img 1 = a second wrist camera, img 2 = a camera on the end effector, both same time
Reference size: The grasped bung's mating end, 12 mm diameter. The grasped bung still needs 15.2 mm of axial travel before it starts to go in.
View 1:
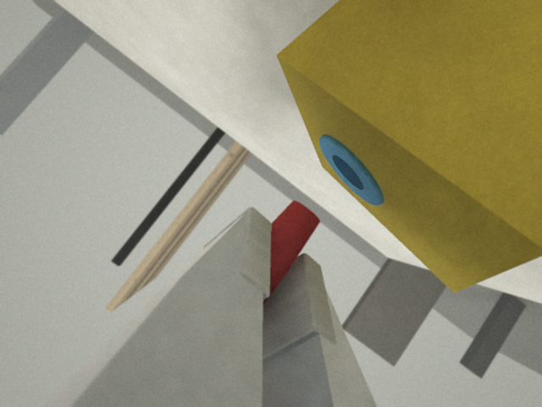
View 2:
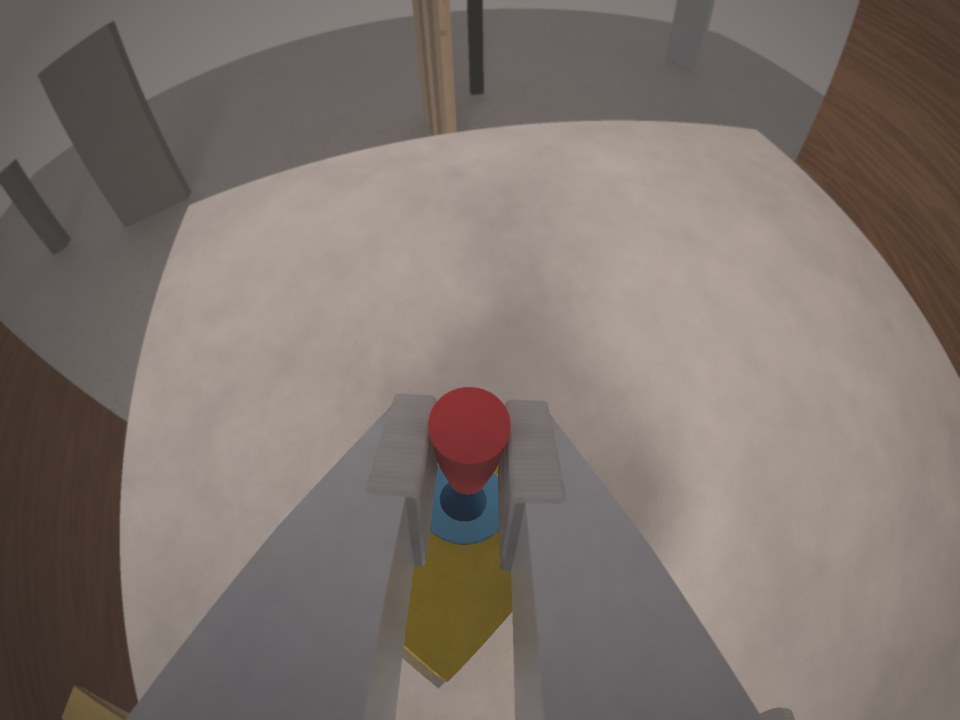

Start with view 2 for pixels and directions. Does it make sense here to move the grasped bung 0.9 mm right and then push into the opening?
Not yet. Tilt the grasped bung's tail end 3 degrees right and 14 degrees farther from the camera, pivoting on its tip. Then make that move, and push it straight in.
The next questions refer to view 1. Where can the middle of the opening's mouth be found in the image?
[347, 172]
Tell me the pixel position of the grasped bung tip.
[306, 211]
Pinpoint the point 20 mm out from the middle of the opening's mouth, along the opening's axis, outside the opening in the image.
[290, 220]
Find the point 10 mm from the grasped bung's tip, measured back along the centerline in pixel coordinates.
[283, 240]
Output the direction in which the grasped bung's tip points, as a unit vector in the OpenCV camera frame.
[0.63, -0.77, 0.13]
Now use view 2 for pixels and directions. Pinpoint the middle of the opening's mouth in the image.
[463, 499]
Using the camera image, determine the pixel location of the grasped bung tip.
[467, 474]
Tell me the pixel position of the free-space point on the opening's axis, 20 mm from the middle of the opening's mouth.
[474, 464]
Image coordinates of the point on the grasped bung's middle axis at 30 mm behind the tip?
[469, 428]
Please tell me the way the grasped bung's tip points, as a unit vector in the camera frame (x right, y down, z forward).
[-0.04, 0.50, 0.86]
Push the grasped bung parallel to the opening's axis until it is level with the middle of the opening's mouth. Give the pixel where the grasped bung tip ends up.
[459, 499]
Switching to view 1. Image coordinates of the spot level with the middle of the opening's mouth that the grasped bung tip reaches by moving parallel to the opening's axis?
[349, 175]
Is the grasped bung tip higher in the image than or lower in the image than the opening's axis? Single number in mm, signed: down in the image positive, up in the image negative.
0.9
